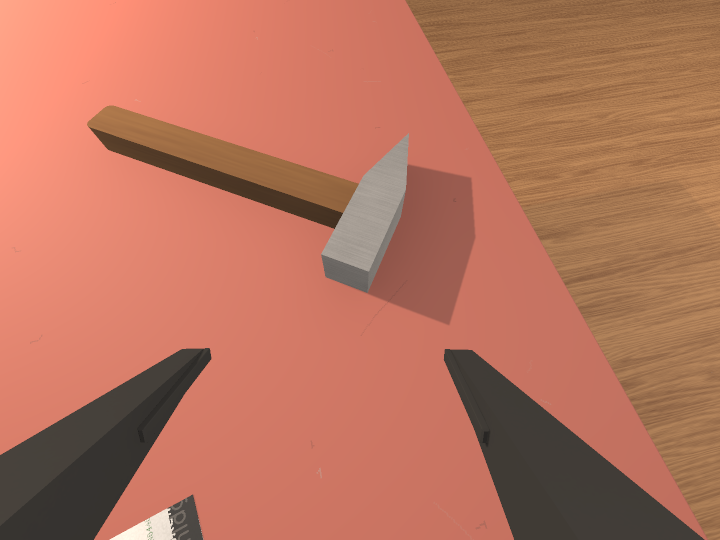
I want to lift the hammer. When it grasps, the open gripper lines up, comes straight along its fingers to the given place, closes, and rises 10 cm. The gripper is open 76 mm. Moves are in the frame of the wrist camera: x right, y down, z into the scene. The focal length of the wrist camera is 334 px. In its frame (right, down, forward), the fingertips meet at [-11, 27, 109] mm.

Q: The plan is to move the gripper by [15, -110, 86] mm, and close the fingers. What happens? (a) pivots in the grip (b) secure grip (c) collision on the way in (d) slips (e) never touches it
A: e

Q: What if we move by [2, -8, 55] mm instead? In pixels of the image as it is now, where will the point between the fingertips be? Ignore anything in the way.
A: [343, 308]

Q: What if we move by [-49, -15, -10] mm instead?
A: [159, 311]

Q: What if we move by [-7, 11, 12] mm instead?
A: [312, 375]

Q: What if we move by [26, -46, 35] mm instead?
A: [396, 227]
